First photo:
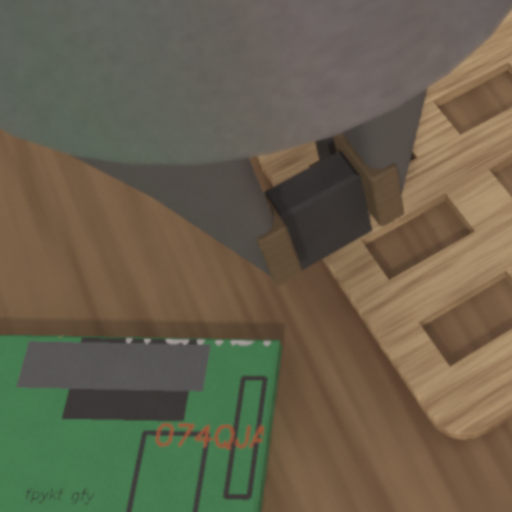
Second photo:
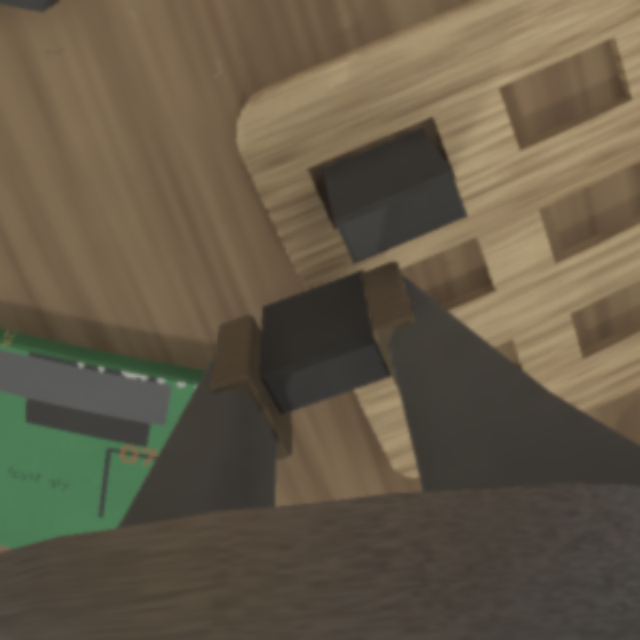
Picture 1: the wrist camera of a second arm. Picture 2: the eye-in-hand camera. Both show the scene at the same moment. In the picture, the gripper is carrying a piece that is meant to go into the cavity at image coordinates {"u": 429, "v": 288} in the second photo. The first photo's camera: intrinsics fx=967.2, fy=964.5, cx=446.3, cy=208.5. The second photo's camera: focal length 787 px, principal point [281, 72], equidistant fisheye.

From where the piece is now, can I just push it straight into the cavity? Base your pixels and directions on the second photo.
No. Move the piece 18.2 mm to the right and 5.4 mm further from the camera. Then slide it straight in.
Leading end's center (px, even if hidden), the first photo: [327, 240]
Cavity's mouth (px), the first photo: [418, 235]
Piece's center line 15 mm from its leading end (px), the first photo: [316, 201]
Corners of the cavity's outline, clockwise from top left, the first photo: [360, 239], [445, 193], [475, 231], [389, 280]
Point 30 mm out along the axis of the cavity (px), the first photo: [411, 154]
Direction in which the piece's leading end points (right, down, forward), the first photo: [0.05, 0.53, 0.84]
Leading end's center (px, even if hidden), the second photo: [320, 304]
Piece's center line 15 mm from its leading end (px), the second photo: [325, 354]
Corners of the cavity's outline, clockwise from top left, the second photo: [358, 285], [477, 236], [496, 290], [382, 337]
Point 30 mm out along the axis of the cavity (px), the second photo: [471, 390]
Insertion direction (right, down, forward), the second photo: [-0.03, -0.23, 0.97]
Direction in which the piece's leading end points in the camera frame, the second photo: [0.00, -0.22, 0.97]
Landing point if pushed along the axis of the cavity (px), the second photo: [319, 292]
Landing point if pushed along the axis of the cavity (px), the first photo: [330, 249]
